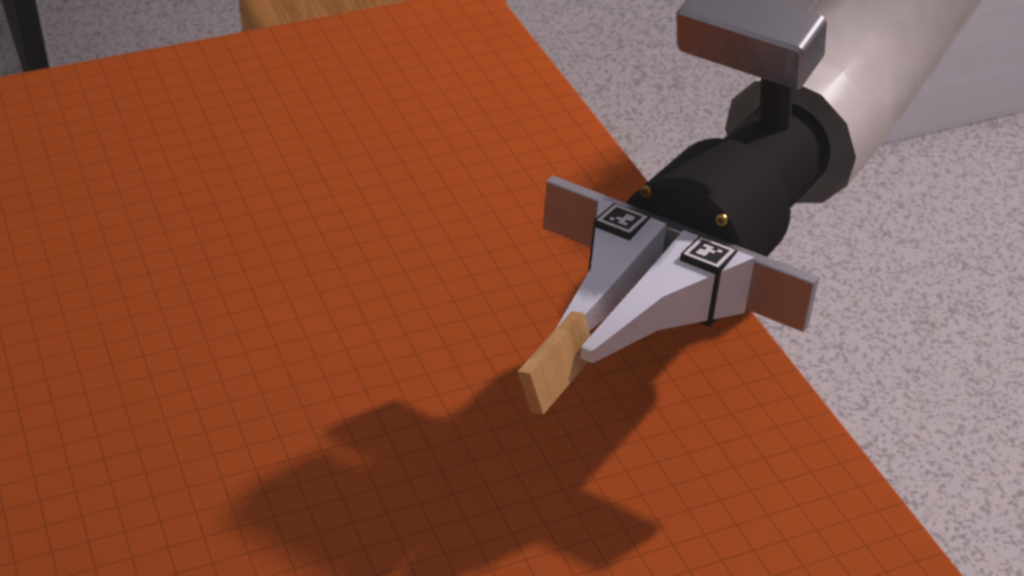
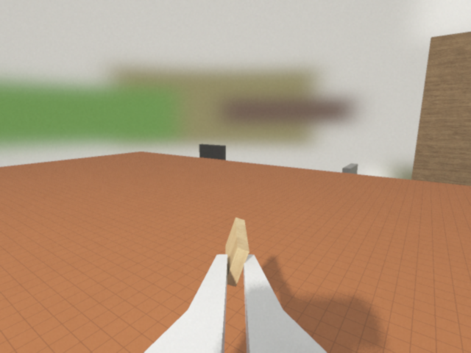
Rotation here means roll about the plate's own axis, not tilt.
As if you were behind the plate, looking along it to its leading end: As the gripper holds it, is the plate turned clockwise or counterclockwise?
Clockwise
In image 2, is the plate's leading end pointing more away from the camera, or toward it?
Away
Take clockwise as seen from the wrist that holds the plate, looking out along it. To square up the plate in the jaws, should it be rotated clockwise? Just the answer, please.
No
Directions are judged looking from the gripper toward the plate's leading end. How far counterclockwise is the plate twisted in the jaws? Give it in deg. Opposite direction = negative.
-18.8
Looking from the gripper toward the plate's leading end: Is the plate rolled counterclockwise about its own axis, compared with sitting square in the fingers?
No
